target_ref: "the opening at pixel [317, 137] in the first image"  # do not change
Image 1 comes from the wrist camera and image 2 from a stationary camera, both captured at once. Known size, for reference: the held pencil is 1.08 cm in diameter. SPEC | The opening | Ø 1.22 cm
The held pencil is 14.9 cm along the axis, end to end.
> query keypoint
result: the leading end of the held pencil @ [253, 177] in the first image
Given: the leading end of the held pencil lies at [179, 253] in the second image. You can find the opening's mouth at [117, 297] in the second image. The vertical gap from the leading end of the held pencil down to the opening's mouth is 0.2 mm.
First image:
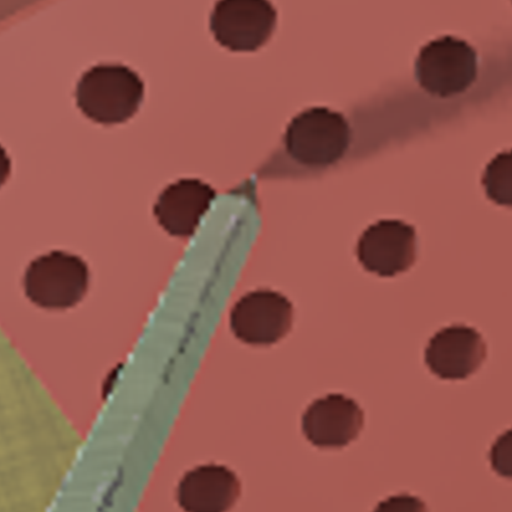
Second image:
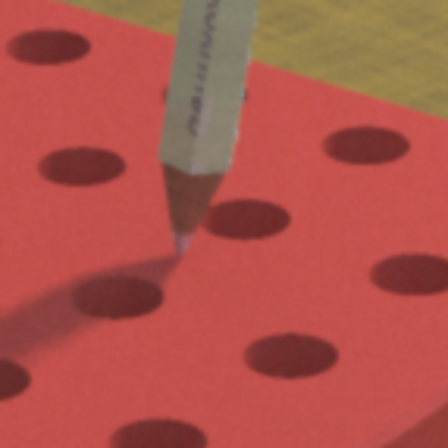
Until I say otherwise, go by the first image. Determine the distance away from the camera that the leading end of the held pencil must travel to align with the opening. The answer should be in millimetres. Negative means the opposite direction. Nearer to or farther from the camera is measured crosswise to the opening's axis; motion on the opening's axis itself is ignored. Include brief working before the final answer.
The first image: leading end at [253, 177], opening at [317, 137]
The second image: leading end at [179, 253], opening at [117, 297]
Let g be the gap along the axis, d the offset away from the first image's camera, and s the offset to the right in the first image
s ≈ -10.9 mm
In the first image it looks 7.4 mm out along the axis: 0.52 g + 0.85 d + 0.03 s = 7.4
In the second image it looks 5.5 mm out along the axis: 0.89 g + 0.45 d - 0.12 s = 5.5
Solving: g = 0.2 mm, d = 9.0 mm
So: -9.0
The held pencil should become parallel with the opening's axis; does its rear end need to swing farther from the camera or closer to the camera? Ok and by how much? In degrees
farther, 2°
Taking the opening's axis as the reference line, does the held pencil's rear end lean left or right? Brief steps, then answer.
Leading end at [253, 177]
50 mm back along its center line: [165, 358]
If it were straight, that would be at [218, 375]
The difference has a component of 55.3 px left
At about 6.91 px/mm, that's 55.3 / 6.91 = 8.0 mm
Its rear end leans asin(8.0 / 50) = 9° that way, so its leading end points right
So: left
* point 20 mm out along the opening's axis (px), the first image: [311, 202]
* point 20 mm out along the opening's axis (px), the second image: [113, 157]
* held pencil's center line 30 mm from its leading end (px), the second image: [213, 45]
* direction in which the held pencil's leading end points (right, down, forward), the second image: [-0.17, 0.84, 0.51]
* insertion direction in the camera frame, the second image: [-0.01, 0.85, 0.53]
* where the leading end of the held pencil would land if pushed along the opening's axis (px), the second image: [179, 255]
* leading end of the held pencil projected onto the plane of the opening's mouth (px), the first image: [253, 177]
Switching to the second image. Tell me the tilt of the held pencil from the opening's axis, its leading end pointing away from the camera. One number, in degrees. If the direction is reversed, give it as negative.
0
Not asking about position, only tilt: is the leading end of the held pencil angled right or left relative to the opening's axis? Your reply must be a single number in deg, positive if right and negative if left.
-9
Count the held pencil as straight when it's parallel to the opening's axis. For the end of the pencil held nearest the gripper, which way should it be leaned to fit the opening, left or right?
left
